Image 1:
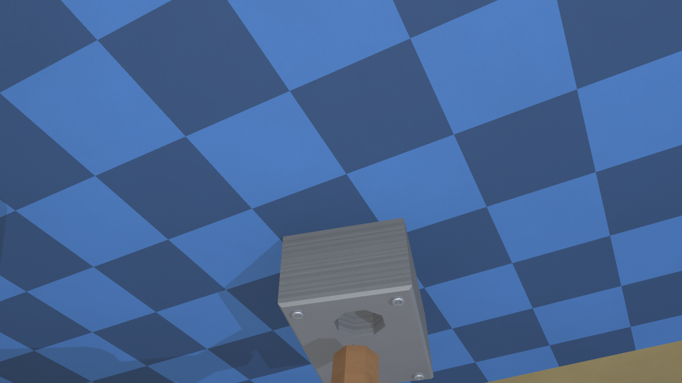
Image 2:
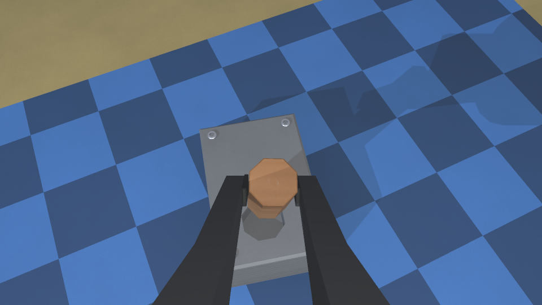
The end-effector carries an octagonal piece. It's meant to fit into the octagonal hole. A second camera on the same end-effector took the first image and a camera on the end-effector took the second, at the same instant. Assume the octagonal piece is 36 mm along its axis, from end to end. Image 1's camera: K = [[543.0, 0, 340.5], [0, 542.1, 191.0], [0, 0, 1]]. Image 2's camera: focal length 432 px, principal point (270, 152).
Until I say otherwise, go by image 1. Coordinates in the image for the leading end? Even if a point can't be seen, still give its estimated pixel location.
(356, 360)

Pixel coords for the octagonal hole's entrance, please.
(359, 324)

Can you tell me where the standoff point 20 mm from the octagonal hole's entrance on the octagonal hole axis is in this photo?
(362, 378)

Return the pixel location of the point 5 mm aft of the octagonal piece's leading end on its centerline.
(355, 372)

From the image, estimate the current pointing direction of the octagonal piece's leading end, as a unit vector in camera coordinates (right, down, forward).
[0.06, -0.52, 0.85]

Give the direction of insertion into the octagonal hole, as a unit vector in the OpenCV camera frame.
[-0.01, -0.71, 0.70]

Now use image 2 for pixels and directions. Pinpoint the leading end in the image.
(266, 199)

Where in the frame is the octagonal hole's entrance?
(263, 219)

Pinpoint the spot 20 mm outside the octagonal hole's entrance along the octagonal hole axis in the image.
(262, 200)

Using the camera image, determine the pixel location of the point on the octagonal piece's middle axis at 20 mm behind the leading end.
(270, 190)

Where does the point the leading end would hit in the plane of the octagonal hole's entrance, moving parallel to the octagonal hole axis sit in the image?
(267, 209)

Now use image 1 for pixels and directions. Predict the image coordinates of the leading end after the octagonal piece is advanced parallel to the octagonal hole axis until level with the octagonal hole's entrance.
(355, 330)

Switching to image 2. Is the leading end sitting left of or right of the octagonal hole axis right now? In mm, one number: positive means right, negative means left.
1.8

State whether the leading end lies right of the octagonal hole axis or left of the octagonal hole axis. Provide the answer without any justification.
Right

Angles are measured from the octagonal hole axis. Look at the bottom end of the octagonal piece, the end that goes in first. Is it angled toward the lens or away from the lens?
away

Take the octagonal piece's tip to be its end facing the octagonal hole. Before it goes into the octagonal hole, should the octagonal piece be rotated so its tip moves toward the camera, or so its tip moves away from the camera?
It should be rotated so its tip moves toward the camera.

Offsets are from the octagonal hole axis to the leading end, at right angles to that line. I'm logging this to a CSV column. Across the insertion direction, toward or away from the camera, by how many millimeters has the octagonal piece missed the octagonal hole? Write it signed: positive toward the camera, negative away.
-4.1

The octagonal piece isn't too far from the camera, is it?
Yes, it is.
